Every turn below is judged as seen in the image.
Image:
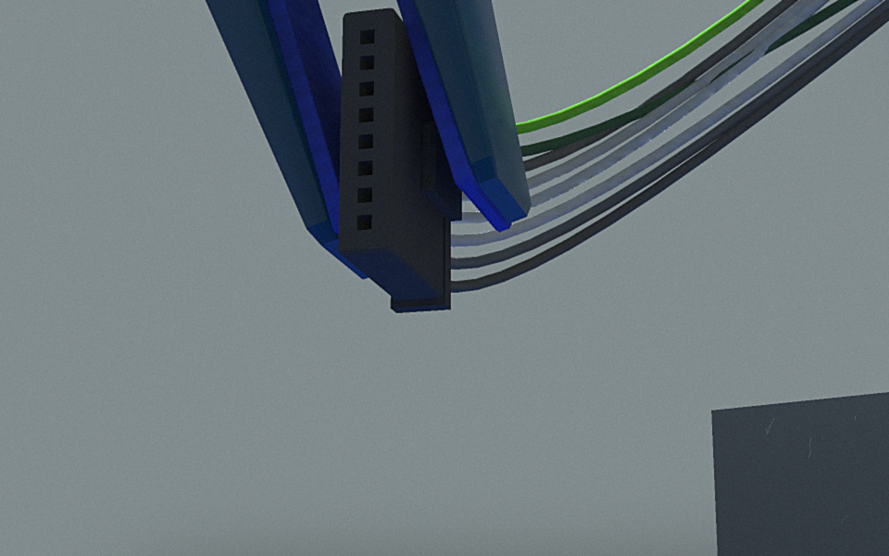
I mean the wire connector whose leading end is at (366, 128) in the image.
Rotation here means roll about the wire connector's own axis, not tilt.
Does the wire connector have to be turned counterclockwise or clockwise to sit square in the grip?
counterclockwise
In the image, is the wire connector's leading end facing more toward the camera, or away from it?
toward
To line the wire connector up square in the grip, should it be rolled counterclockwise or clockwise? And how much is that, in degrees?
17 deg counterclockwise
